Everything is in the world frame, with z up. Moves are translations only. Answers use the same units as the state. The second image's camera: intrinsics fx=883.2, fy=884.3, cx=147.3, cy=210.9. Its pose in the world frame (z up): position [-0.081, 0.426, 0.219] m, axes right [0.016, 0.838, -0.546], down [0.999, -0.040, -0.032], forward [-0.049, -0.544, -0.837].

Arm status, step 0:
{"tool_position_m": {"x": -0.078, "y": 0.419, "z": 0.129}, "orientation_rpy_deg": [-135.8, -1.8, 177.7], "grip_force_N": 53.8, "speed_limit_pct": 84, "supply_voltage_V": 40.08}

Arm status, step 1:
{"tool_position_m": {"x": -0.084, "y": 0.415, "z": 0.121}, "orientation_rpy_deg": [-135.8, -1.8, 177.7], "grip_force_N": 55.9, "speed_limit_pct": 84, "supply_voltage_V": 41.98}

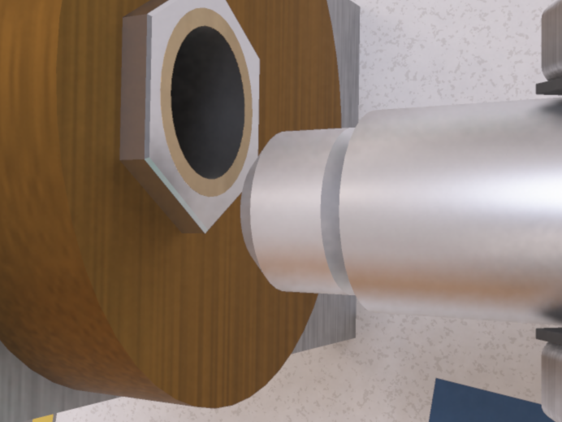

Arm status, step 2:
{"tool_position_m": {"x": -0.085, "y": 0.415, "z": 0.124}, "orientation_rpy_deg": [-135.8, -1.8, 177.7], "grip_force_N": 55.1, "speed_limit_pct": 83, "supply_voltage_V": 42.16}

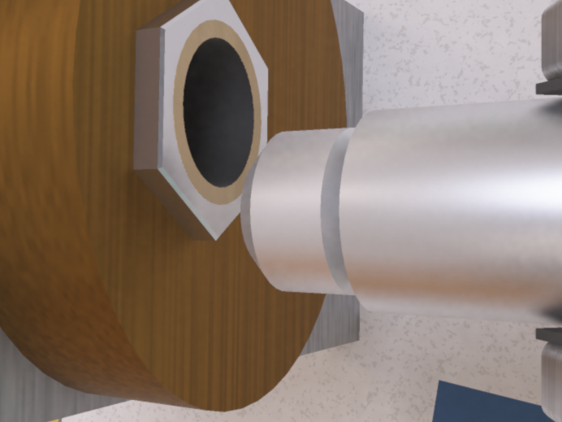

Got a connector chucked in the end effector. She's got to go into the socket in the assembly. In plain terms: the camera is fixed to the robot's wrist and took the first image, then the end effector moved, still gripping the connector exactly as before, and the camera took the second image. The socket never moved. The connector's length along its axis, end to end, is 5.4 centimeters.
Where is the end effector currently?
{"x": -0.085, "y": 0.415, "z": 0.124}

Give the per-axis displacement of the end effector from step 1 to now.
{"x": -0.001, "y": 0.000, "z": 0.003}
